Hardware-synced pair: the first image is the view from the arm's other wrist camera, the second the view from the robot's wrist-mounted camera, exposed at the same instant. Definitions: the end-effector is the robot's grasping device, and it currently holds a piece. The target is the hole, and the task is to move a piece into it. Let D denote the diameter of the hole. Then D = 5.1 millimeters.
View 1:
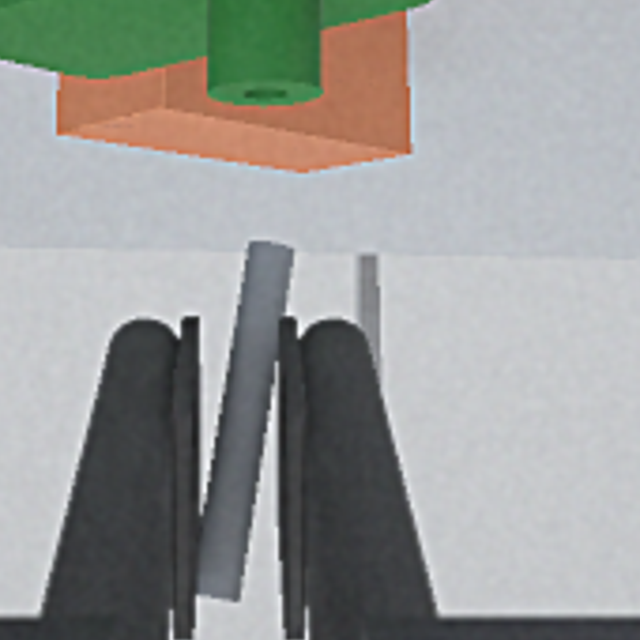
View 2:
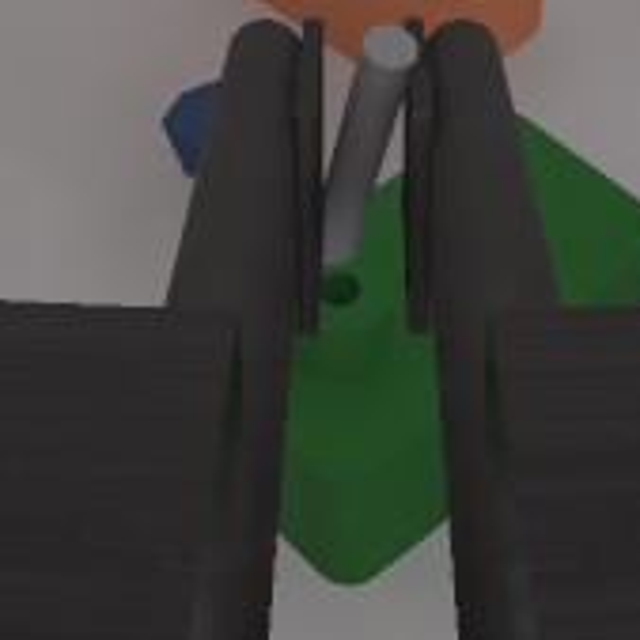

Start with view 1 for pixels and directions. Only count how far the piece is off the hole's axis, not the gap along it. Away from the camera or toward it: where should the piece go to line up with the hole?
Away from it
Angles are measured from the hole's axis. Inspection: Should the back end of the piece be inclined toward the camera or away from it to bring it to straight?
The back end should be inclined 7° away from the camera.
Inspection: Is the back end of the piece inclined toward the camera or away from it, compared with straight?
The back end is inclined 7° toward the camera.
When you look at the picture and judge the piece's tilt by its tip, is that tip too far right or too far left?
The tip is too far right.
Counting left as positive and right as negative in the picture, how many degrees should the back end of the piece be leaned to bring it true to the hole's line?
-10°
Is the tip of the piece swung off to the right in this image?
Yes.
